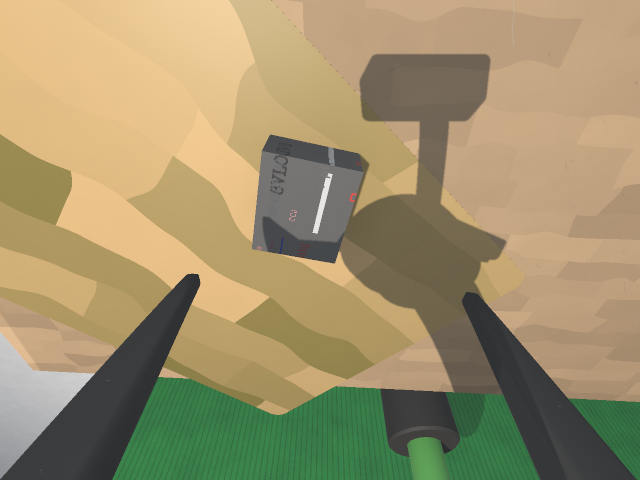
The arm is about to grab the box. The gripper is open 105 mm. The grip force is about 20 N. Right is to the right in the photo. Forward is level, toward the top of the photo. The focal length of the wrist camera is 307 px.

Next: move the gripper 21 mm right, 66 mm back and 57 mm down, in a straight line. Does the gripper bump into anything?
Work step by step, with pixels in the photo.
Path of the gripper's tip: (333, 288) to (360, 299)
Height above the table: 100 mm to 43 mm
Nothing is in the way.
Answer: No
